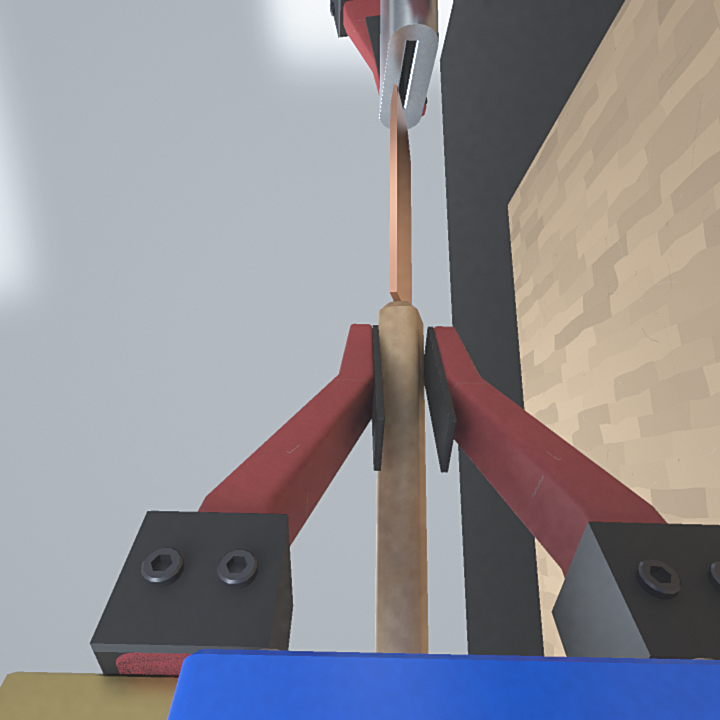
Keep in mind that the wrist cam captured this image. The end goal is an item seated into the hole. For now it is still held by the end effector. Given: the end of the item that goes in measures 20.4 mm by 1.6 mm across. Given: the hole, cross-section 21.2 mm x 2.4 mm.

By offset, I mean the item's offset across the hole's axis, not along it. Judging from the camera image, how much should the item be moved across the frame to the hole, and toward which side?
1.0 mm toward the right
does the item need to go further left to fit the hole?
no
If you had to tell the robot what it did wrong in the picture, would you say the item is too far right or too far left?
I'd say it's too far left.
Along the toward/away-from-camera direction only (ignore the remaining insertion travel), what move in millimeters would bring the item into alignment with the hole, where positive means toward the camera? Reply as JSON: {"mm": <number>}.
{"mm": 5.3}
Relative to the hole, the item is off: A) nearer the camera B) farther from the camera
B
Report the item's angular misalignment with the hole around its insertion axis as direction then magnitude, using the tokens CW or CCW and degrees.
CCW 17
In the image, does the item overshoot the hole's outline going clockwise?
No.
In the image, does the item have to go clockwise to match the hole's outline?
Yes.
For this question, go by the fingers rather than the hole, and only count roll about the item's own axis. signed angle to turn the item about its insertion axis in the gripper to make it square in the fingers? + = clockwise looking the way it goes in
+16°
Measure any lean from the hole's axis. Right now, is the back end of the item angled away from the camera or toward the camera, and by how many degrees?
Toward the camera, 3 degrees
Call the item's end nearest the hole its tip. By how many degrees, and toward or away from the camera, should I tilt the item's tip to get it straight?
3 degrees, toward the camera.
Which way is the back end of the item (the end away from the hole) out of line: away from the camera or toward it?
Toward it
